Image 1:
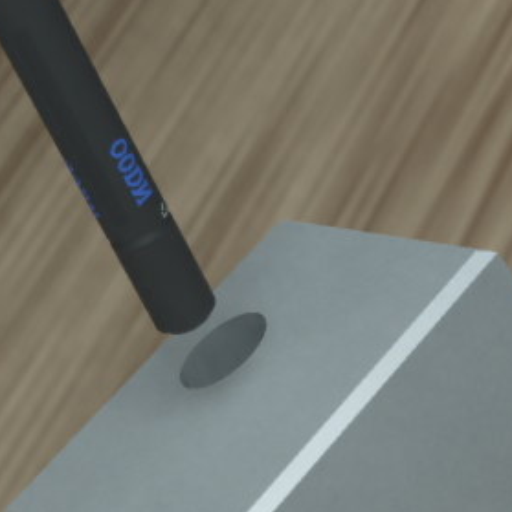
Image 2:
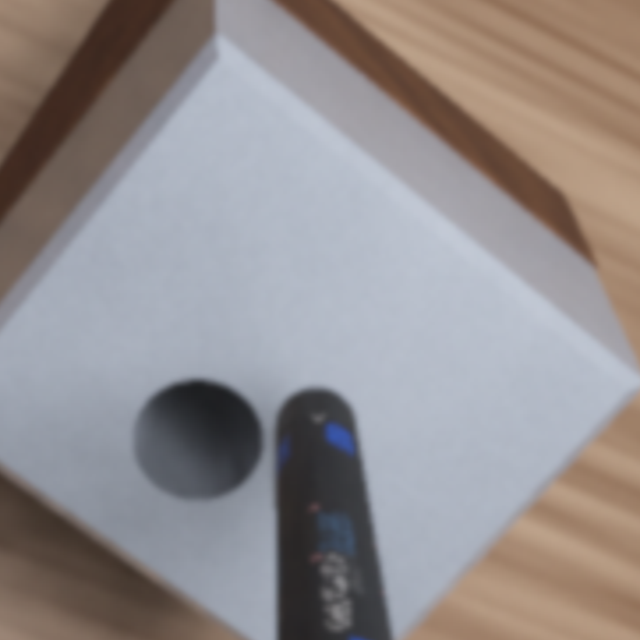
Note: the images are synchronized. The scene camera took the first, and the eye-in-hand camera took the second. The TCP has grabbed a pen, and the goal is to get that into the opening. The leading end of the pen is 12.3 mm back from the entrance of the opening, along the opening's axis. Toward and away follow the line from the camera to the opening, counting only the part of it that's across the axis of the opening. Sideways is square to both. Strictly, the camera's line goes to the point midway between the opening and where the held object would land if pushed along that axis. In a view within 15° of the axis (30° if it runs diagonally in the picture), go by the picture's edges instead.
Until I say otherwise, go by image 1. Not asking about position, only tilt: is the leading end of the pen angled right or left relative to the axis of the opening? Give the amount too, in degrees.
left, 10 degrees
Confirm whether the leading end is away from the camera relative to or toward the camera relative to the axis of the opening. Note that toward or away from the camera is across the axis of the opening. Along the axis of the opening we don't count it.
toward
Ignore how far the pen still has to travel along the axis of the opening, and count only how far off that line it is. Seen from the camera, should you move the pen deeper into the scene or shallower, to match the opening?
Deeper
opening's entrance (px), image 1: [223, 350]
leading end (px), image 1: [189, 318]
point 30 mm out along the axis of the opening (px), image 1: [78, 177]
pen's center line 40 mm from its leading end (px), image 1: [35, 33]
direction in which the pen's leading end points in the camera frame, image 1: [0.33, 0.83, 0.45]
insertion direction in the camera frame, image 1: [0.51, 0.75, 0.42]
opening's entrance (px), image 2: [198, 440]
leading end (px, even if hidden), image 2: [315, 424]
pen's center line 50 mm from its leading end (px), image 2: [327, 563]
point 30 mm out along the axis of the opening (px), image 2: [198, 573]
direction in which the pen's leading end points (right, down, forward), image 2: [0.00, -0.31, 0.95]
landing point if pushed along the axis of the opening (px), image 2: [309, 376]
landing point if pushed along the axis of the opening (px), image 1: [248, 389]
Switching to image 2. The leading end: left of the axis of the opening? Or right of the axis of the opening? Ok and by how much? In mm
right, 11 mm
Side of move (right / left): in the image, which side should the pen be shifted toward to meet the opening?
Left
